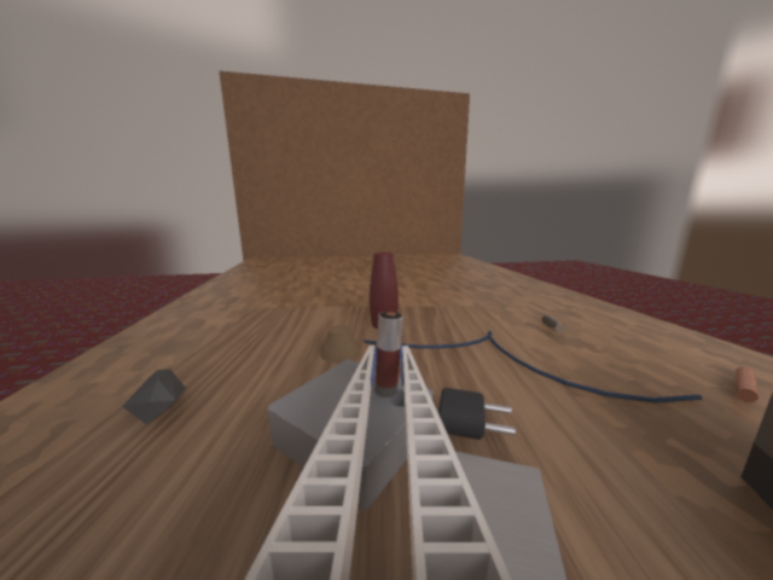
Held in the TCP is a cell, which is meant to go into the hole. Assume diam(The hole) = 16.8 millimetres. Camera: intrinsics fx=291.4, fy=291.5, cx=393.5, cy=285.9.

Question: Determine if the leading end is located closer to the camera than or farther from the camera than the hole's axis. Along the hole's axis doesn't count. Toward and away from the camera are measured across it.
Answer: Farther
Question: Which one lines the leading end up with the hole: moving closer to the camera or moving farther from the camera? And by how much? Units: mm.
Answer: Closer, 4 mm
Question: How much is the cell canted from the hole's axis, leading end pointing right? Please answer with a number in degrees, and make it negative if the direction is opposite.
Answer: -4
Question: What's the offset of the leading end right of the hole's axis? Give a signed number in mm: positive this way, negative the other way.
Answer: -10
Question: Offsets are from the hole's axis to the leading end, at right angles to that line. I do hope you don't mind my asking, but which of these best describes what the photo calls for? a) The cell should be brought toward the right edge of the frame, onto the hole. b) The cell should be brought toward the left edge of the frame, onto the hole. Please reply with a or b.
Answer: a
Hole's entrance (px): (401, 397)
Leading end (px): (386, 391)
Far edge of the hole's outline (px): (401, 389)
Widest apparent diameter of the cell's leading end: 23 px
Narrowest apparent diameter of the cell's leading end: 14 px
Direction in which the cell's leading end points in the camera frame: [-0.06, 0.97, 0.25]
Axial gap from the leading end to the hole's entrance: 2 mm
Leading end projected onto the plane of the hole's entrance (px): (386, 393)
